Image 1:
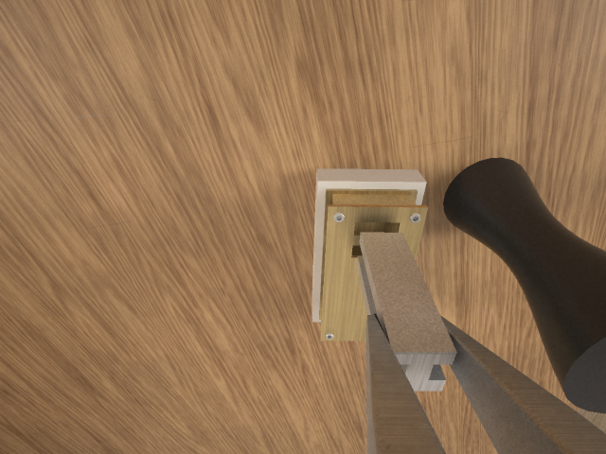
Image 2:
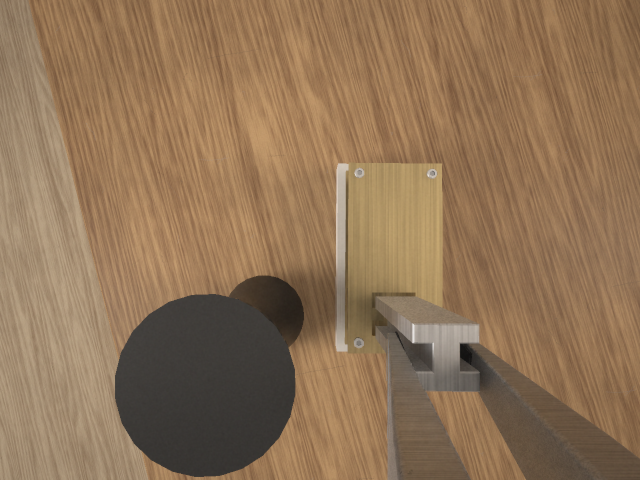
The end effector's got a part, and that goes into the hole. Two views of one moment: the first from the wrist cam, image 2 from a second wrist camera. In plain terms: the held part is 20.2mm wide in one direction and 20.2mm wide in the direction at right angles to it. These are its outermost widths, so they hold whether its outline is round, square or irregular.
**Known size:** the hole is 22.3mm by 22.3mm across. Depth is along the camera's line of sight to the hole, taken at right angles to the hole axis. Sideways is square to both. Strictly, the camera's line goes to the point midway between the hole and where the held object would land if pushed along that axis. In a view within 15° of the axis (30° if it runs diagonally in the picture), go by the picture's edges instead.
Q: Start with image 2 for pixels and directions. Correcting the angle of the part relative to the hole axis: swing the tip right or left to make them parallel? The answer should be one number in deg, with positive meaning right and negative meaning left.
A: 0
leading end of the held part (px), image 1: x=378, y=248
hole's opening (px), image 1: x=374, y=240
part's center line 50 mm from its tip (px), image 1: x=404, y=328
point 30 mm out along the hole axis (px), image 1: x=387, y=279
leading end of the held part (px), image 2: x=395, y=317
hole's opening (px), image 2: x=393, y=314
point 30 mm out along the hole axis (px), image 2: x=408, y=326
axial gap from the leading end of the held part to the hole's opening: 7.3 mm
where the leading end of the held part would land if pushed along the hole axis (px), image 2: x=392, y=314
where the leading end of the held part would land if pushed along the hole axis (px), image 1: x=375, y=240
